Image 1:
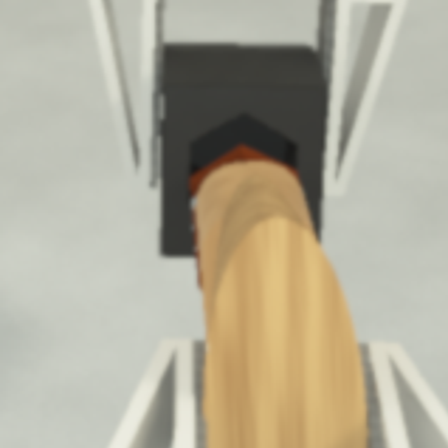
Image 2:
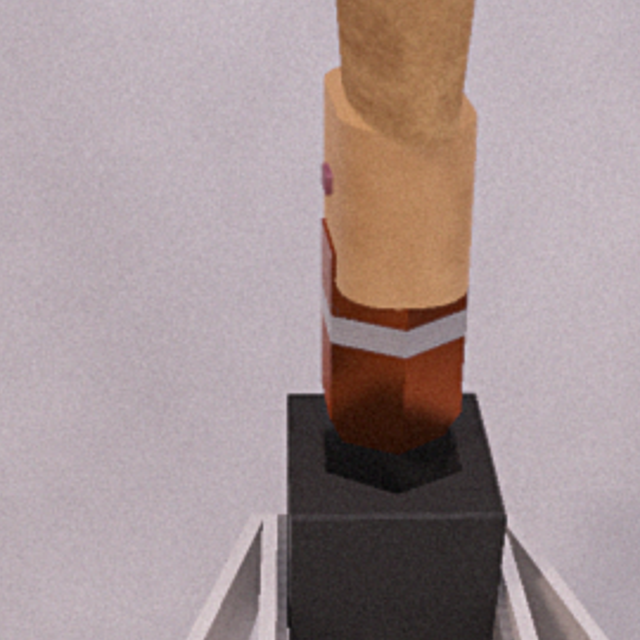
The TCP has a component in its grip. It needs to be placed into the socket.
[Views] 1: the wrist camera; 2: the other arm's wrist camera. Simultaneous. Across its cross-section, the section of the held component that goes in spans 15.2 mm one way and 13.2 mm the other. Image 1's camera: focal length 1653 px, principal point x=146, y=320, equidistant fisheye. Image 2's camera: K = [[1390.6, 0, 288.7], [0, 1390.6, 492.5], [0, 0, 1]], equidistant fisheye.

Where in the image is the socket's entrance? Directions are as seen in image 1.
x=242, y=173
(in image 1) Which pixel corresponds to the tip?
x=243, y=195
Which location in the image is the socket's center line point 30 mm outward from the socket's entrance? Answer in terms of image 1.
x=254, y=254
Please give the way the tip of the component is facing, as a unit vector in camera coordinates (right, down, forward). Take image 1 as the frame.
[0.00, -0.37, 0.93]
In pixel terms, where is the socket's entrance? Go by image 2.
x=390, y=449
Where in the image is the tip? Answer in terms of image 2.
x=388, y=422
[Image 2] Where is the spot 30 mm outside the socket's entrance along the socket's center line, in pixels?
x=403, y=175
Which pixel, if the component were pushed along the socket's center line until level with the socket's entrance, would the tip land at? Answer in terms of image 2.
x=388, y=436
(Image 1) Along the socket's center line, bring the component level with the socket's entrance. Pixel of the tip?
x=242, y=191
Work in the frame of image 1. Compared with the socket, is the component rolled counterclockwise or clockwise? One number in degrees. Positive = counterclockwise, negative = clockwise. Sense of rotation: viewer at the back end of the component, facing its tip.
5
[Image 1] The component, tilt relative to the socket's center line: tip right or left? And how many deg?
left, 1°
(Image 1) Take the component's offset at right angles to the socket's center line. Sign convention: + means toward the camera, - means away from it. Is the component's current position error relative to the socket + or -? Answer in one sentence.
The error is -.
